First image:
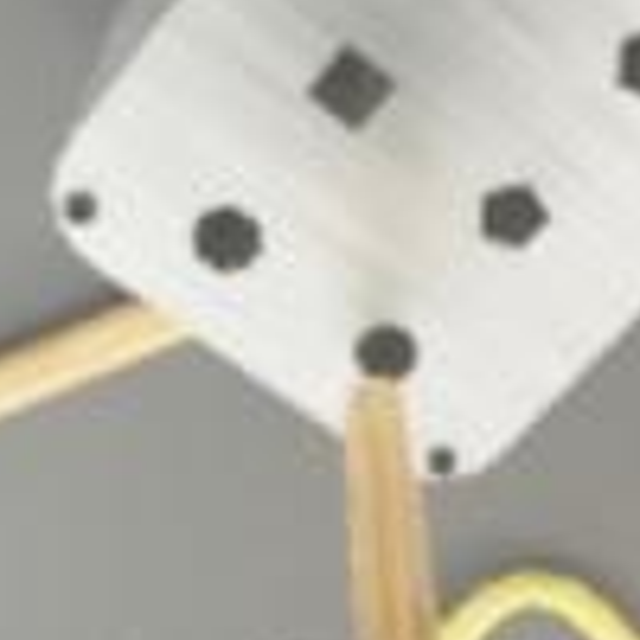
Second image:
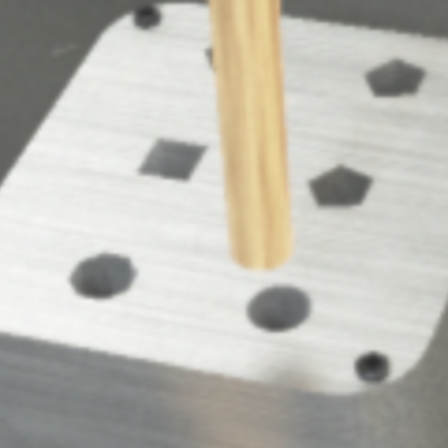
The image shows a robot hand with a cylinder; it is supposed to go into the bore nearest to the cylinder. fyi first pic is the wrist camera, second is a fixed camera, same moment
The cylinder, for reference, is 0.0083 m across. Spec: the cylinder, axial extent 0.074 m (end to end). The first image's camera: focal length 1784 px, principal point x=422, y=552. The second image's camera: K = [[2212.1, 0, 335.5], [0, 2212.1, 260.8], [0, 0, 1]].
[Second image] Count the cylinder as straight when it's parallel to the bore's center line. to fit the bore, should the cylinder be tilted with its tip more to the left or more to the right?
right

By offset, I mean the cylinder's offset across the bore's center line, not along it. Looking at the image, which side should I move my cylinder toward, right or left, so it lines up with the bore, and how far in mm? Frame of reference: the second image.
Right, 1 mm

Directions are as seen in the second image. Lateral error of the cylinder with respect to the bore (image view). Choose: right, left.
Left

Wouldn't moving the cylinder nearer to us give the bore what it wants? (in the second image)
No

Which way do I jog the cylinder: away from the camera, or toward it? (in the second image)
away

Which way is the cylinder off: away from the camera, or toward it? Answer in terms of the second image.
toward
